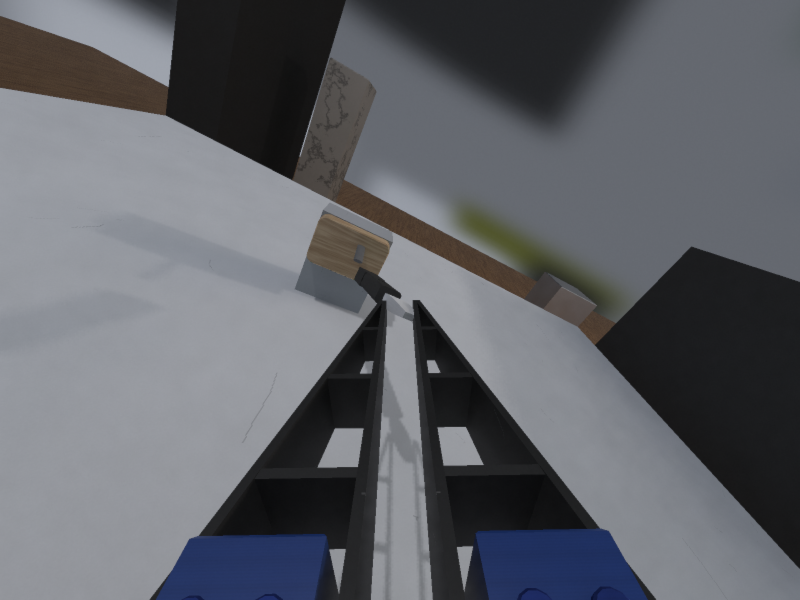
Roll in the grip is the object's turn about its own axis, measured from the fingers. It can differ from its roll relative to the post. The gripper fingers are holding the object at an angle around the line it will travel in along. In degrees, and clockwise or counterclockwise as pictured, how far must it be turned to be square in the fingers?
27.6 degrees, counterclockwise

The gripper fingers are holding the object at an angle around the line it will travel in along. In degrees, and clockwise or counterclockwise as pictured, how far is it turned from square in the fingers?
27.6 degrees, clockwise

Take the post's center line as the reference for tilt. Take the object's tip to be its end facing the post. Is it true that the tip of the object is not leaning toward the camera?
Yes

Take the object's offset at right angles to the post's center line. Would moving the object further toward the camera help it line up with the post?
Yes

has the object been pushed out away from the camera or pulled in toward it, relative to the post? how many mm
pushed out away from the camera, 2 mm

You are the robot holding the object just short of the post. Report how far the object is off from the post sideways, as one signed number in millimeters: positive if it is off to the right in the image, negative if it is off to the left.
+7 mm

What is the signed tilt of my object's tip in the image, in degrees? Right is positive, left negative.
-12.5°
